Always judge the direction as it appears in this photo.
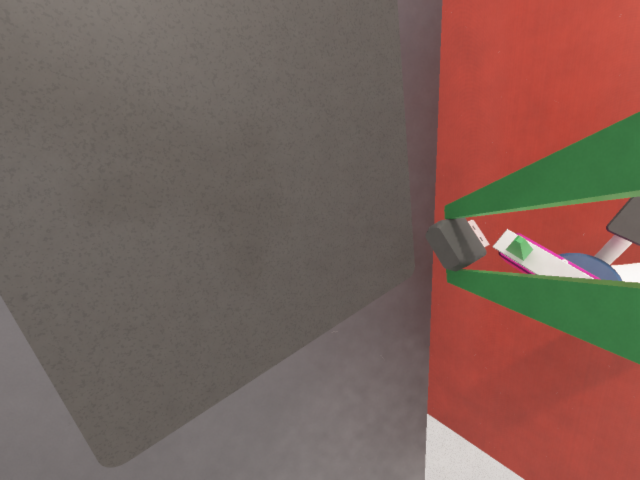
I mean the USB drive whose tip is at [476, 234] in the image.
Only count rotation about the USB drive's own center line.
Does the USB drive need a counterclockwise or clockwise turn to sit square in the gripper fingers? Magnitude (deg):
Clockwise, 27.2°

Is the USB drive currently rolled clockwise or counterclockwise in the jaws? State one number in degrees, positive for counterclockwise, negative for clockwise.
27.2
